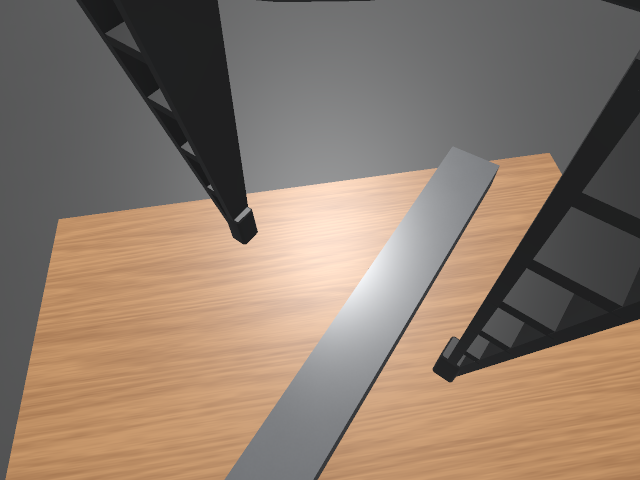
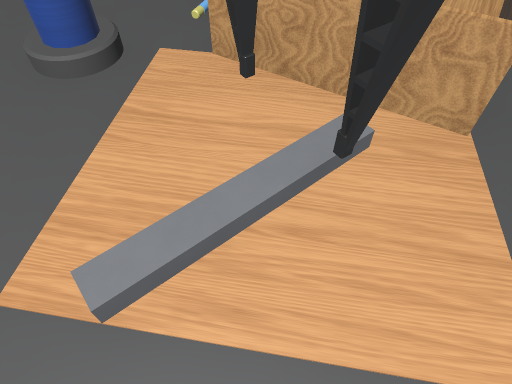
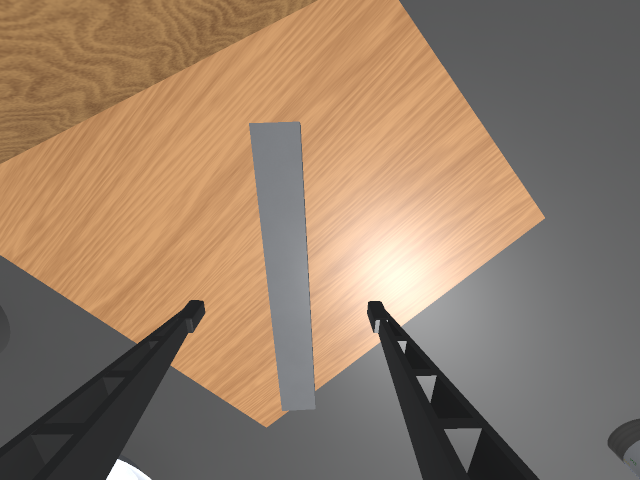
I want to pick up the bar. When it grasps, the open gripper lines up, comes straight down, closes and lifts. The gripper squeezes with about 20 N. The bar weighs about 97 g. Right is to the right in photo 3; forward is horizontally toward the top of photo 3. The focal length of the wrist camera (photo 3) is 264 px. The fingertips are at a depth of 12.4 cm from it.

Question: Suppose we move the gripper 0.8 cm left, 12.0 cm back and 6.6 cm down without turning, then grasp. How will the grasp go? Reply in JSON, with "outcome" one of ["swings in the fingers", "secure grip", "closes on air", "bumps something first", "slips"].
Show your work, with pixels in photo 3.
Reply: Open fingertips: (245, 383) and (334, 382)
Their height above the table: 0.6 cm
Way in: clear.
The fingers overlap it by 1.2 cm from their tips.
Width at the pads: 2.8 cm
Once gripped, the pads press on it head-on.
Weight: about 97 g
Center of mass: (289, 289), 9.3 cm horizontally from the middle of where it's gripped
The pads can hold that.
Answer: {"outcome": "secure grip"}
